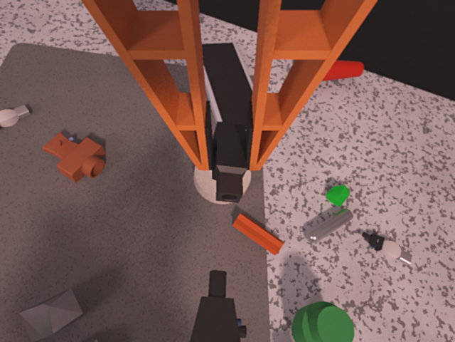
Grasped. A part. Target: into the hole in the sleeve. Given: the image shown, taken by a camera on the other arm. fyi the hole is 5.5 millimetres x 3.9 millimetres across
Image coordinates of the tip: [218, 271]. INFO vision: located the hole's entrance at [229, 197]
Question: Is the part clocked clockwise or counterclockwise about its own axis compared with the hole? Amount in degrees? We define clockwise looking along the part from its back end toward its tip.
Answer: Hard to tell from this view: probably between 12.0° clockwise and 16.0° counterclockwise. I'd look again from closer, or from another side.

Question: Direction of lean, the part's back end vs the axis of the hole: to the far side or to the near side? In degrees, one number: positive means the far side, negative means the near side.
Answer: -0.5

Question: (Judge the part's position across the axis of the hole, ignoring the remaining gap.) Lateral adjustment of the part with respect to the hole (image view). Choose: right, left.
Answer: Right

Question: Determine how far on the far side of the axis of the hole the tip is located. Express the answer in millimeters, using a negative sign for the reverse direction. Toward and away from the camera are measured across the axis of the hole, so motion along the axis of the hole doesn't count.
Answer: -8.0

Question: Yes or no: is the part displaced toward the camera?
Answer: Yes

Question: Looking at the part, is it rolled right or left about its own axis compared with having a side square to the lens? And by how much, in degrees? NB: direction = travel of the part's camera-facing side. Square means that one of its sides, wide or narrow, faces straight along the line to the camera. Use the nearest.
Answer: Unclear from this view: somewhere between 18.0° left and 10.0° right. I'd look again from closer, or from another side.

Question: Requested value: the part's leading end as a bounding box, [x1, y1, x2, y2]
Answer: [209, 270, 226, 273]

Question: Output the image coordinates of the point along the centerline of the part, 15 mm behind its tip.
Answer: [215, 331]

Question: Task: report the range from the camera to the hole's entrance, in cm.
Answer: 11.0 cm

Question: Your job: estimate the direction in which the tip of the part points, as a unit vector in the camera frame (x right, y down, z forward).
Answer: [0.03, -0.83, 0.55]

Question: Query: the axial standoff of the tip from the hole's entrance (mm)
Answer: 27.7 mm

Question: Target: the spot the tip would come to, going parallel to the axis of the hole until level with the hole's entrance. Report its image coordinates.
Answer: [219, 186]
